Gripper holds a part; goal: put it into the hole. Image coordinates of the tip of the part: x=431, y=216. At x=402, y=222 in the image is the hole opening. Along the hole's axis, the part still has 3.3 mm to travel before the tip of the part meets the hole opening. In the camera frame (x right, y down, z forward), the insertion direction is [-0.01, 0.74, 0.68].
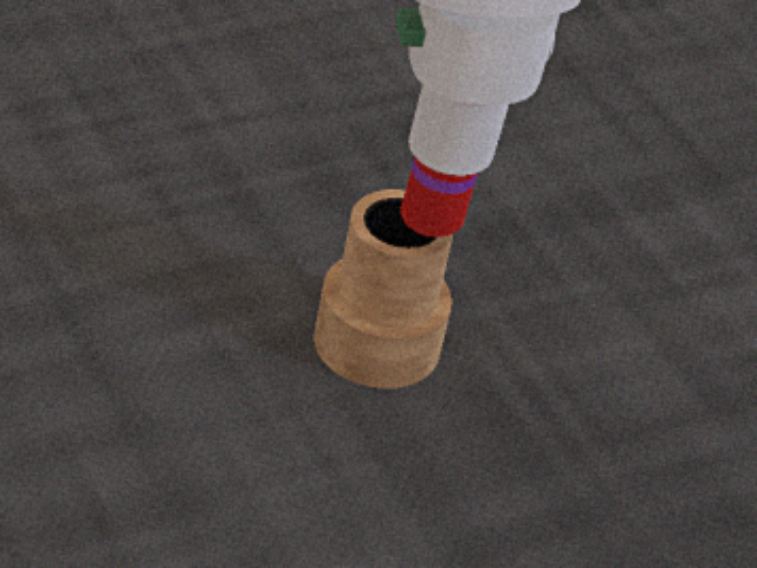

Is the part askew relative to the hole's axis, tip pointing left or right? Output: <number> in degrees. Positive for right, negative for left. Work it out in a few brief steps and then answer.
Tip at x=431, y=216
30 mm back along its center line: x=479, y=43
If it were straight, that would be at x=471, y=41
The difference has a component of 8.9 px right
At about 7.99 px/mm, that's 8.9 / 7.99 = 1.1 mm
Its top leans asin(1.1 / 30) = 2° that way, so its tip points left
Final answer: -2
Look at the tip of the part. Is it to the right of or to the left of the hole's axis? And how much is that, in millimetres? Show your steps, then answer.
Tip at x=431, y=216, hole at x=402, y=222
Gap along the axis ≈ 3.3 mm
Pushed straight in, it lands at x=427, y=234
Its miss has a component of 27.3 px right
Scale that way ≈ 7.38 px/mm
Offset = 27.3 / 7.38 = 3.7 mm
Final answer: 3.7 mm right
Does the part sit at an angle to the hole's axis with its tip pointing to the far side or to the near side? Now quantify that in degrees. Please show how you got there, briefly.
If it were straight, the part would be seen about 50° from end-on
It's seen about 50° from end-on
Its top leans 50 - 50 = 0°
Final answer: 0°
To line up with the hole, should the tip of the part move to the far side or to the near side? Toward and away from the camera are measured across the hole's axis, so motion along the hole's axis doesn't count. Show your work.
Tip at x=431, y=216, hole at x=402, y=222
Gap along the axis ≈ 3.3 mm
Pushed straight in, it lands at x=427, y=234
Its miss has a component of 6.5 px to the near side
Scale that way ≈ 4.67 px/mm
Offset = 6.5 / 4.67 = 1.4 mm
Final answer: far side
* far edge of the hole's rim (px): x=407, y=200
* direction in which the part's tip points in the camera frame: [-0.04, 0.73, 0.69]
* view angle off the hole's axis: 50°
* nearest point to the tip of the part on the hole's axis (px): x=406, y=204
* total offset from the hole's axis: 3.9 mm
